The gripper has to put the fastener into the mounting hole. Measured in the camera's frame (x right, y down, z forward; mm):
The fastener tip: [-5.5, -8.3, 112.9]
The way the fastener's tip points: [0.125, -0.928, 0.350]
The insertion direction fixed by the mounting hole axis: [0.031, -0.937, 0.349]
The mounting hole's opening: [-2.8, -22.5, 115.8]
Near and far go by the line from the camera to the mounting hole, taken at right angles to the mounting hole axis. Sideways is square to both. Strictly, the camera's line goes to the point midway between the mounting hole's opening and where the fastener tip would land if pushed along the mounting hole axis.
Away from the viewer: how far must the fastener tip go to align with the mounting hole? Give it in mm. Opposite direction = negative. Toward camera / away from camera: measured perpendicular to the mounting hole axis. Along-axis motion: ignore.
-2.4
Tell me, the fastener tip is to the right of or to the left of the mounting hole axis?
left
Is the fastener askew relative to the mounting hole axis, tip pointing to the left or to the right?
right
